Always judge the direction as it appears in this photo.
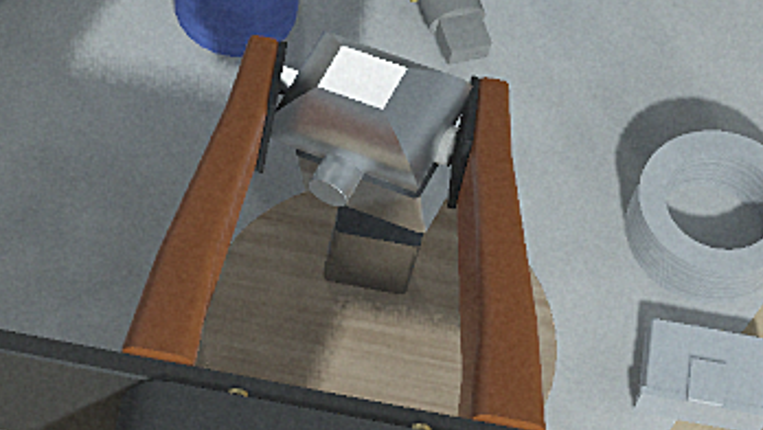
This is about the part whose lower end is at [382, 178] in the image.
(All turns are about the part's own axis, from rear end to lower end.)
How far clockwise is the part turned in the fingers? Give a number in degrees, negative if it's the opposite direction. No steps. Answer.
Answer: 19
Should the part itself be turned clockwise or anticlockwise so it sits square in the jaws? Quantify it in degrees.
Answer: anticlockwise, 19°
